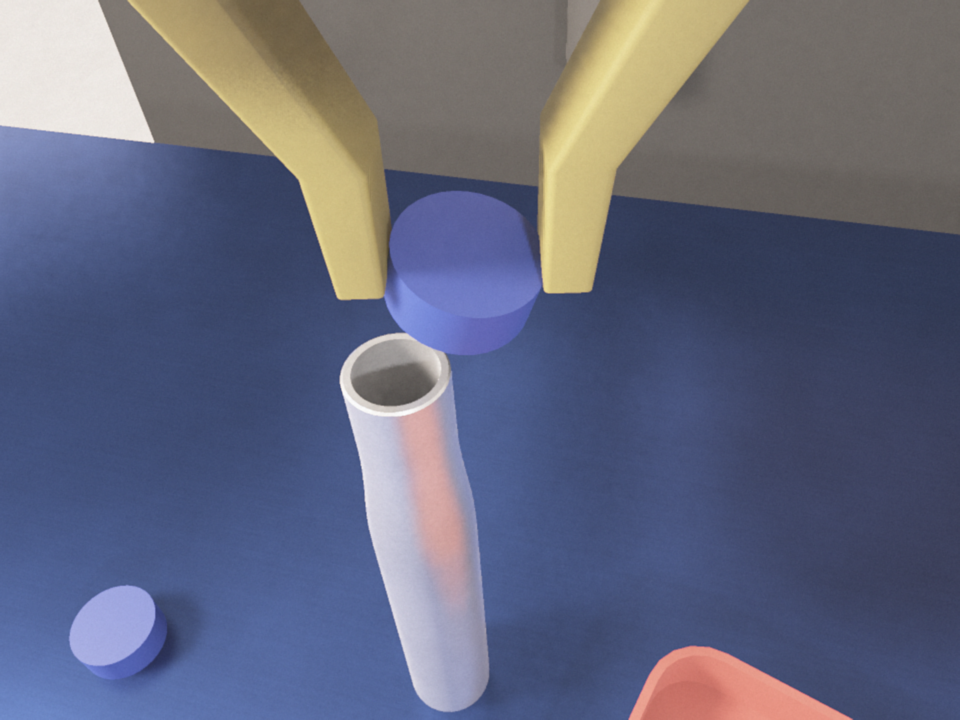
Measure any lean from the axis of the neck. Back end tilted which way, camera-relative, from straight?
Toward the camera.
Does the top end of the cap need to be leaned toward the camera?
No
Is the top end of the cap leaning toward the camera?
Yes
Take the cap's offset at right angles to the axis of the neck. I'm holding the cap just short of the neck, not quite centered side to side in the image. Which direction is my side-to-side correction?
Leftward.
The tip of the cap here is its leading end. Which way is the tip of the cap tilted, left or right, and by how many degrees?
Left, 12 degrees
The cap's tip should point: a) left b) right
b
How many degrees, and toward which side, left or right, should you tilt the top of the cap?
12 degrees, left
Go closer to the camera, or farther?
Closer.
